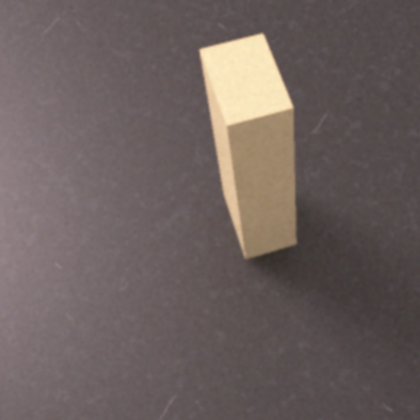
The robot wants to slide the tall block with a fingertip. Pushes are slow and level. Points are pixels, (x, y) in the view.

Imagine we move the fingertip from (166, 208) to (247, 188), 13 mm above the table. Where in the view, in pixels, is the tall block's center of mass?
(253, 157)

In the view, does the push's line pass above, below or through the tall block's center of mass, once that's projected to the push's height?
Above it

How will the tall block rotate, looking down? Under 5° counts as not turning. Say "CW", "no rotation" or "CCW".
CW
